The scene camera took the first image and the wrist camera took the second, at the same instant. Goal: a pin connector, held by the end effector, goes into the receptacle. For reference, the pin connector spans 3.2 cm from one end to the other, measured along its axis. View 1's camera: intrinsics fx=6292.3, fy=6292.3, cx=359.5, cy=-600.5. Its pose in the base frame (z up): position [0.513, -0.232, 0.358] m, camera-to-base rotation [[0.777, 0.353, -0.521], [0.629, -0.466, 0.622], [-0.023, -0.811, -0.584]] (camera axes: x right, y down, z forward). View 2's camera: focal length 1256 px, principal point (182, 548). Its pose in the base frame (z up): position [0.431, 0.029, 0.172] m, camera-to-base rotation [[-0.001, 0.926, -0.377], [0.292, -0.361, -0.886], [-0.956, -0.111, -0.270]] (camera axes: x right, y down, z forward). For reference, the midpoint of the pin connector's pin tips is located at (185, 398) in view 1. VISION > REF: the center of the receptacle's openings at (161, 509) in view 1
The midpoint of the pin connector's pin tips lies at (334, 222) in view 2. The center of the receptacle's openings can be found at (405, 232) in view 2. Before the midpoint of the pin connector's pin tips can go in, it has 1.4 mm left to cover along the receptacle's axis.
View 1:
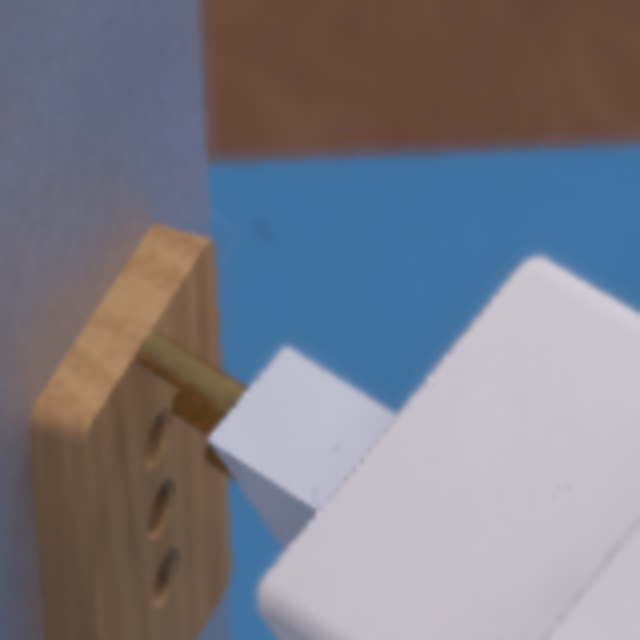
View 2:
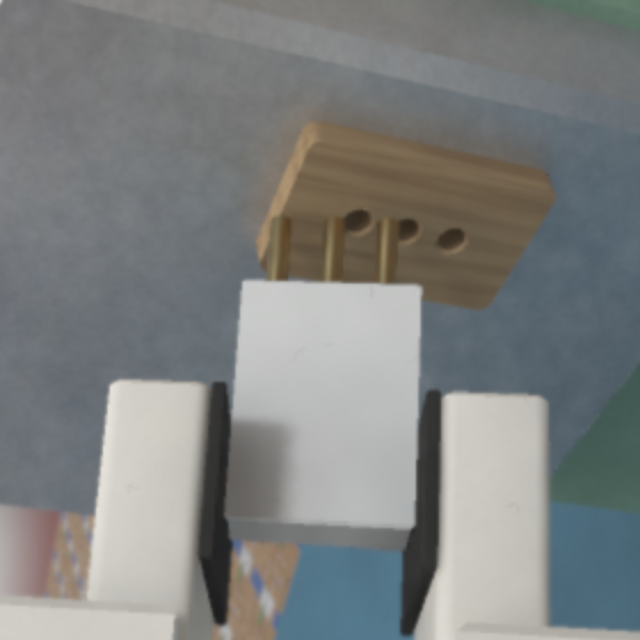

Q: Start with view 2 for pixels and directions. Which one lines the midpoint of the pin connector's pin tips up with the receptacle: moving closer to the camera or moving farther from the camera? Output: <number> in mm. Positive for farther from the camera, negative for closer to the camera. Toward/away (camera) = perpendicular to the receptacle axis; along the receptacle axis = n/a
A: 5
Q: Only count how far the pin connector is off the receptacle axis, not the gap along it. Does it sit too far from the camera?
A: No.
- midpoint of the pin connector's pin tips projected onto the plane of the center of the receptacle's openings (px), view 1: (159, 391)
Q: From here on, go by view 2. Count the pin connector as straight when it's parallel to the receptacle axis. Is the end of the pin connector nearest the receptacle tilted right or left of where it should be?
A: right
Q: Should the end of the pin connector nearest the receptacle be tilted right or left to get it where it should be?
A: left
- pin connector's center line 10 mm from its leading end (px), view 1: (323, 487)
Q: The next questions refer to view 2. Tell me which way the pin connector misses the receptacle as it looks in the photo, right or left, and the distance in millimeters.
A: Left, 6 millimeters
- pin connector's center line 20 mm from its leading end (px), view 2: (324, 414)
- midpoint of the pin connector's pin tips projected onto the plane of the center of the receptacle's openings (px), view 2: (332, 212)
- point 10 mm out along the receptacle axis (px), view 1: (338, 562)
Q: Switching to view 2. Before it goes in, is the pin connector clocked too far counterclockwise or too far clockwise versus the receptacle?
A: counterclockwise
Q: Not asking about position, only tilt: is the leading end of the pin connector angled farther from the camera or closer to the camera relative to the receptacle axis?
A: closer
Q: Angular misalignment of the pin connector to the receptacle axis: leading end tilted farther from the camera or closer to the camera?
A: closer
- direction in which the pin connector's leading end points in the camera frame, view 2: [0.08, -0.95, 0.31]
